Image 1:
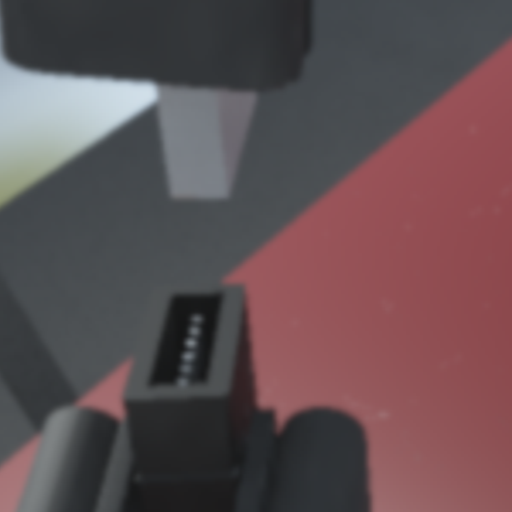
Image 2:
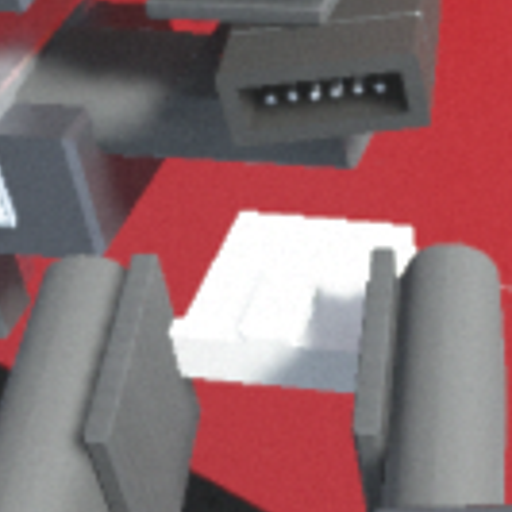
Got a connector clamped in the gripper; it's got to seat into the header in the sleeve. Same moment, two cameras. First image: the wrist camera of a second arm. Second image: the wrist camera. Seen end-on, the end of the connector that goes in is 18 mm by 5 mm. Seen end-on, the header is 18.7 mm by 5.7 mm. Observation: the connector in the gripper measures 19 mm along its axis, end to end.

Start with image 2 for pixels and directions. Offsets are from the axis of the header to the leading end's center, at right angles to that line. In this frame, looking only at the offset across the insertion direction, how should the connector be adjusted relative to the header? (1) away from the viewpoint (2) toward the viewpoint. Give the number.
2

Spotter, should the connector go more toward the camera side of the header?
Yes

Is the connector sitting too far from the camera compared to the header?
Yes

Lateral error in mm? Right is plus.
3.2 mm

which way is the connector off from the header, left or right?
right

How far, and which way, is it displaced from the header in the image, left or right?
3.2 mm right

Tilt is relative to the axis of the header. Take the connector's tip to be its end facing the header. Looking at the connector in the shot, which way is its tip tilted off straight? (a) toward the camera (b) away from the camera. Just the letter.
a

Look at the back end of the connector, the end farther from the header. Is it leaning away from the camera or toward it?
Away

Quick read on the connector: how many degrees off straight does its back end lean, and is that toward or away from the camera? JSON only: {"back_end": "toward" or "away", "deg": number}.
{"back_end": "away", "deg": 5}

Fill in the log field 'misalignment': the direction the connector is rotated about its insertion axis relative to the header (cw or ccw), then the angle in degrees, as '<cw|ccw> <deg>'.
cw 5

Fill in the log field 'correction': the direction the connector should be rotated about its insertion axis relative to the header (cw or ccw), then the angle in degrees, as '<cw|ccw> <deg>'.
ccw 5

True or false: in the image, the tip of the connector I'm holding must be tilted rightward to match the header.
False

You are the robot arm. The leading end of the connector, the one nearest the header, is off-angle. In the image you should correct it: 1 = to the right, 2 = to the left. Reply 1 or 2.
2
